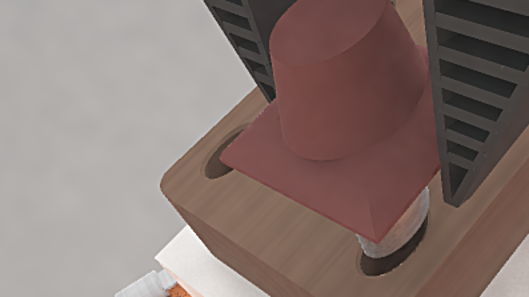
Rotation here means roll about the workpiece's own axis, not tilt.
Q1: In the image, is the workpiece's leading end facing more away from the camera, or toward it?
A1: Away
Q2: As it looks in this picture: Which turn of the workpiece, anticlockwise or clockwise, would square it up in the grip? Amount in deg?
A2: 0.1° clockwise
